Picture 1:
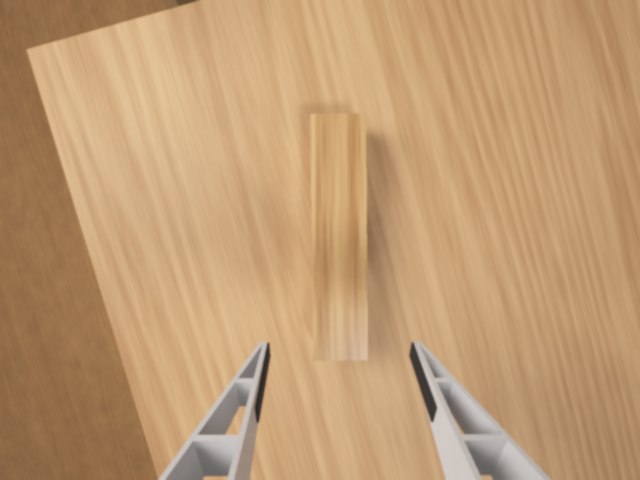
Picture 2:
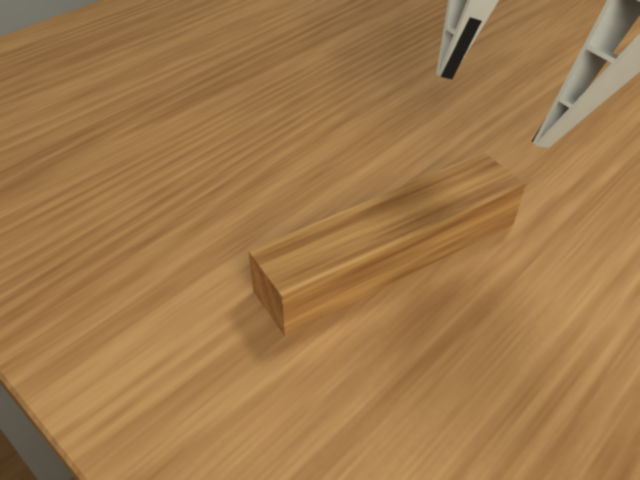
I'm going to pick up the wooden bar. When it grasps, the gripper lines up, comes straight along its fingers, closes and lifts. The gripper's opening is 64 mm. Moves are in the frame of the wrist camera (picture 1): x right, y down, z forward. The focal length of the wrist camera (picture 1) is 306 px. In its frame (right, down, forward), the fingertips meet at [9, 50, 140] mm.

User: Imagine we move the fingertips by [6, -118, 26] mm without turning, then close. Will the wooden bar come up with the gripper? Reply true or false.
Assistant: false

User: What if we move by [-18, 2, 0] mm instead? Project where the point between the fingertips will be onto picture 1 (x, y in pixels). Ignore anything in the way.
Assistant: [301, 353]

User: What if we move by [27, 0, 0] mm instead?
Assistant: [398, 348]
